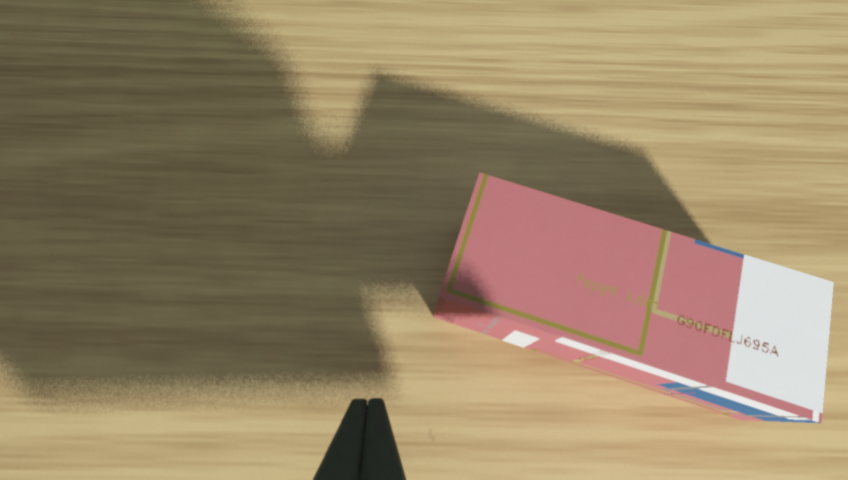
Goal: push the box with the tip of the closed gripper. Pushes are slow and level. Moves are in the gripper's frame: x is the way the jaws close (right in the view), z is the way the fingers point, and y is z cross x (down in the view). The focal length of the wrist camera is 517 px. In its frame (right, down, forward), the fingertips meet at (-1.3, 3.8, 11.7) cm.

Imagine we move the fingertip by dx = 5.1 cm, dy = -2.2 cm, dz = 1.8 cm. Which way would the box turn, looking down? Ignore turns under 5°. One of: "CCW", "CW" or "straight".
CW

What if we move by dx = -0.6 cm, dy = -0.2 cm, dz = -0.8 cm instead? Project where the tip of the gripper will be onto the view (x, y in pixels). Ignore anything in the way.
(335, 423)
